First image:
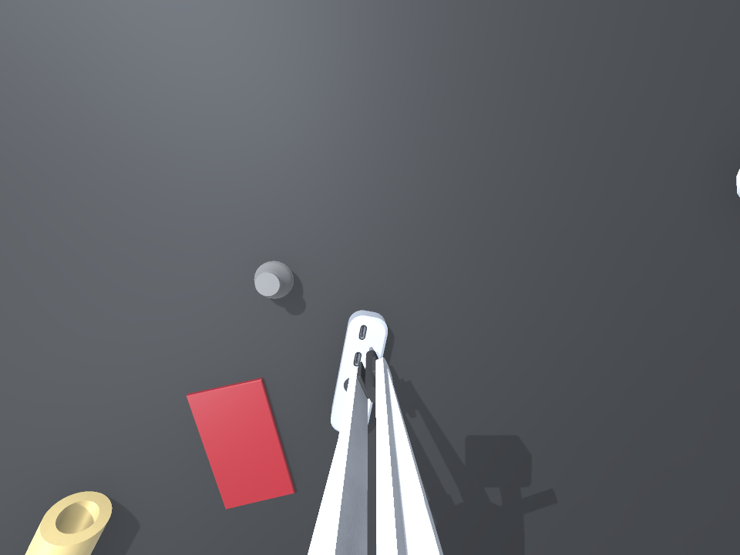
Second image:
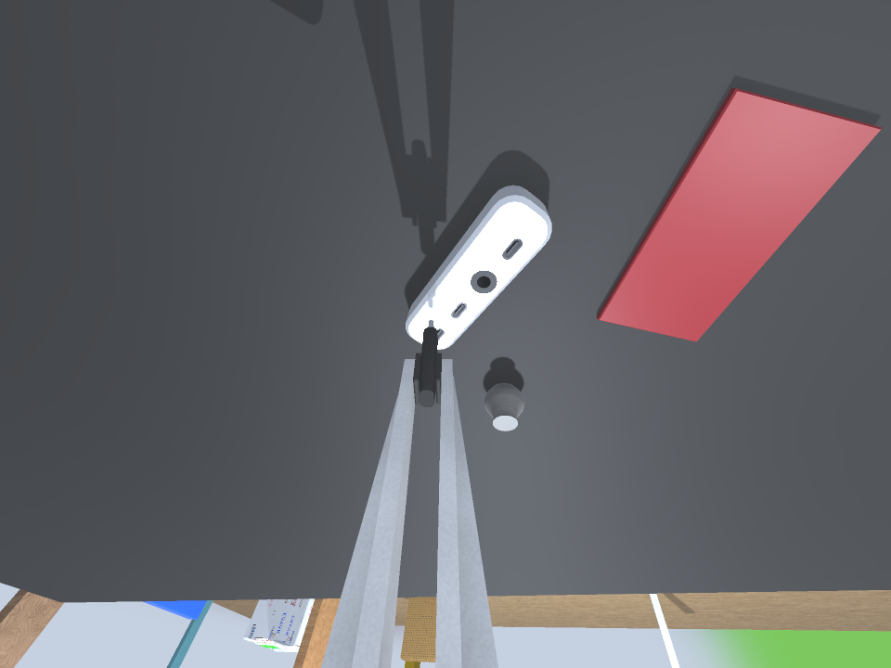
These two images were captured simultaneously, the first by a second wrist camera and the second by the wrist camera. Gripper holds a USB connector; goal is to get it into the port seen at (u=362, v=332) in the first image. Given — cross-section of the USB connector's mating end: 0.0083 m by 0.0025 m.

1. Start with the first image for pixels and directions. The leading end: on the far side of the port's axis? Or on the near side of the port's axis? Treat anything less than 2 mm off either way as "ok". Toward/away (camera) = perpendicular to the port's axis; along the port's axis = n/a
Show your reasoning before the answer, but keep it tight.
The first image: leading end at [372, 352], port at [362, 332]
The second image: leading end at [431, 327], port at [437, 335]
Let g be the gap along the axis, d the offset away from the first image's camera, and s the offset to the right in the first image
s ≈ 4.4 mm
In the first image it looks 13.2 mm out along the axis: 0.34 g + 0.94 d - 0.03 s = 13.2
In the second image it looks -3.5 mm out along the axis: 0.63 g - 0.77 d - 0.07 s = -3.5
Solving: g = 8.5 mm, d = 11.1 mm
So: far side

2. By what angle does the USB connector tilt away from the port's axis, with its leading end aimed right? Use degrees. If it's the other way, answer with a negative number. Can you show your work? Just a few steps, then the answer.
Leading end at [372, 352]
30 mm back along its center line: [373, 378]
If it were straight, that would be at [377, 376]
The difference has a component of 4.5 px left
At about 1.9 px/mm, that's 4.5 / 1.9 = 2.4 mm
Its tail end leans asin(2.4 / 30) = 5° that way, so its leading end points right
So: 5

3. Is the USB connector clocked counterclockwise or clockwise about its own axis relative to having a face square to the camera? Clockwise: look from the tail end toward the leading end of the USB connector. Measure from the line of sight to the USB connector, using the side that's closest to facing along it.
counterclockwise

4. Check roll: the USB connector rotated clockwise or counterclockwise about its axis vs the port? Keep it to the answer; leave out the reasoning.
counterclockwise

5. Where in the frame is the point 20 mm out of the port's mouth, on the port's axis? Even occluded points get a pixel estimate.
[364, 344]

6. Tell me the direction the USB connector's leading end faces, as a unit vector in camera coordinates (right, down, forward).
[0.00, -0.22, 0.97]

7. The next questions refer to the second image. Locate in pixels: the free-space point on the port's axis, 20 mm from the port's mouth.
[432, 363]

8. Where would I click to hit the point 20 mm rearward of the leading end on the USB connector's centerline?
[429, 355]

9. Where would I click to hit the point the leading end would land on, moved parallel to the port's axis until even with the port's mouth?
[433, 316]

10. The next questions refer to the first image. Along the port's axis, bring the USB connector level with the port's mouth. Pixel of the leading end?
[371, 347]
